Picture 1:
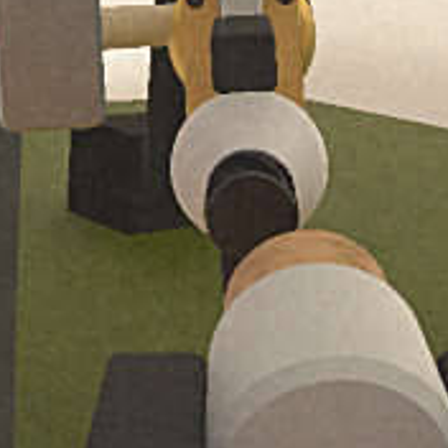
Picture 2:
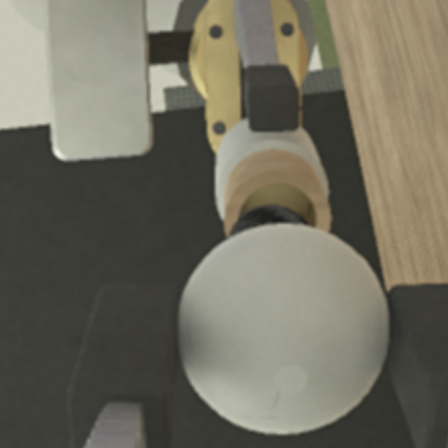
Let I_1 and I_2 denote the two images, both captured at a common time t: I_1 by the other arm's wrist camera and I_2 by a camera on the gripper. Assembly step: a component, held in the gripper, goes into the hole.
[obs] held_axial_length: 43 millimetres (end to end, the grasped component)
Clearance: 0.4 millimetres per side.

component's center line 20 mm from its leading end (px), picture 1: [249, 182]
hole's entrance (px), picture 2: [277, 220]
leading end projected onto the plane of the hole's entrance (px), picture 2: [261, 189]
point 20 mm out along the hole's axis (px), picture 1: [298, 257]
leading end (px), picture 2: [270, 244]
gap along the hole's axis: 29.1 mm
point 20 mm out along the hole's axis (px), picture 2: [285, 259]
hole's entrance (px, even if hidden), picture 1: [307, 309]
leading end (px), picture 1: [251, 218]
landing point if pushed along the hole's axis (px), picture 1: [255, 287]
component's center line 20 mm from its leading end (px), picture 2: [278, 296]
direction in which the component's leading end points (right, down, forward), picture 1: [0.00, 0.19, -0.98]
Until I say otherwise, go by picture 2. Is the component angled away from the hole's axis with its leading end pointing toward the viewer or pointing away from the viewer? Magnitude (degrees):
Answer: 0°
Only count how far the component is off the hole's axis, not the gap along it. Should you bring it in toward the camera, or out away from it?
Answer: Out away from it
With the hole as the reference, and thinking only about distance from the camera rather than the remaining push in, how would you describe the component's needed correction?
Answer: Further from the camera
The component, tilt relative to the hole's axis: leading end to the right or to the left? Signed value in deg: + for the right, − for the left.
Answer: 0
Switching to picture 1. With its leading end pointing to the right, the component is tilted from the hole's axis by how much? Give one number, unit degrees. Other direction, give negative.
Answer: 0
